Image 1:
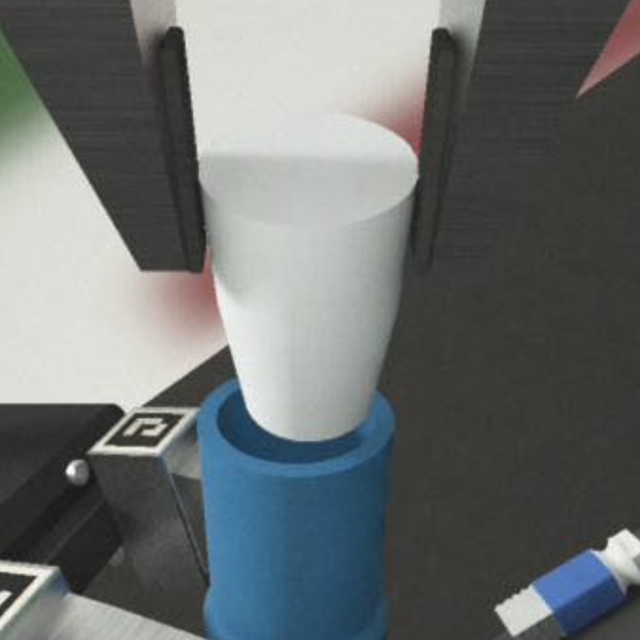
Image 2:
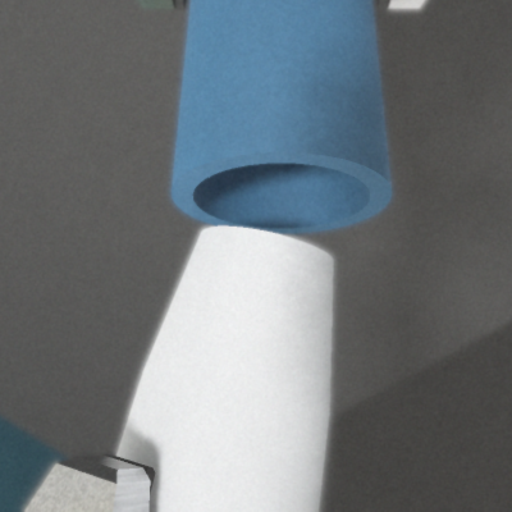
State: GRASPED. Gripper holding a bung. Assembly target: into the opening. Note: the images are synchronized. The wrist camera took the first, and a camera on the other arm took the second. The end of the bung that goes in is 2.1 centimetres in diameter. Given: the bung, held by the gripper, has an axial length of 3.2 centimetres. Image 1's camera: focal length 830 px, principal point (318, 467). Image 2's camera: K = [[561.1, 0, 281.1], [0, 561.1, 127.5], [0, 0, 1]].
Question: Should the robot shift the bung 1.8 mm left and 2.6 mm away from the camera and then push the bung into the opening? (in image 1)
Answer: No. Swing the bung's rear end 11.9 degrees away from the camera, pivoting on its leading end. Then make that move, and guide it straight in.
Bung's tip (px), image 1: (309, 394)
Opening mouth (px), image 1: (295, 416)
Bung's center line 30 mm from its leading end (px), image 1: (308, 184)
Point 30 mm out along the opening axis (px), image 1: (295, 198)
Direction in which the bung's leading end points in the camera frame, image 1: [-0.01, 0.65, 0.76]
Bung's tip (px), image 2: (266, 248)
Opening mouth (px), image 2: (281, 200)
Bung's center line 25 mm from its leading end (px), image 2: (216, 483)
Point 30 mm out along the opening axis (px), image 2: (281, 490)
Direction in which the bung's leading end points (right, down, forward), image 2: [0.20, -0.89, 0.41]
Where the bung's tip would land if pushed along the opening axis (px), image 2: (267, 207)
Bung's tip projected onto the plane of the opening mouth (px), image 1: (308, 427)
